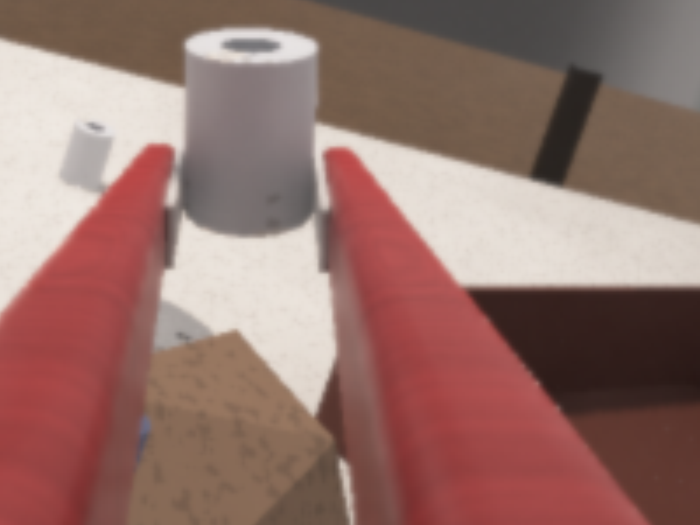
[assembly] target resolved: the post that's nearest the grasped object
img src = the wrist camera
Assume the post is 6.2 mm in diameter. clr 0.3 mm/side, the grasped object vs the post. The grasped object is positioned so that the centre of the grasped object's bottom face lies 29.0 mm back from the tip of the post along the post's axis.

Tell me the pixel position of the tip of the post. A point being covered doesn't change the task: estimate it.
(125, 419)
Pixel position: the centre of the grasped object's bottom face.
(247, 212)
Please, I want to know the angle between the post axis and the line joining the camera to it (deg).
60.4°
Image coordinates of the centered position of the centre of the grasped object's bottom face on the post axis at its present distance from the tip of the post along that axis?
(199, 193)
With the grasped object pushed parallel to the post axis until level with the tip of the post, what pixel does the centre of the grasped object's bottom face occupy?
(172, 440)
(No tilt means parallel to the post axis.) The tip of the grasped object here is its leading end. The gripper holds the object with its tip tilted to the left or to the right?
The tip is tilted to the right.
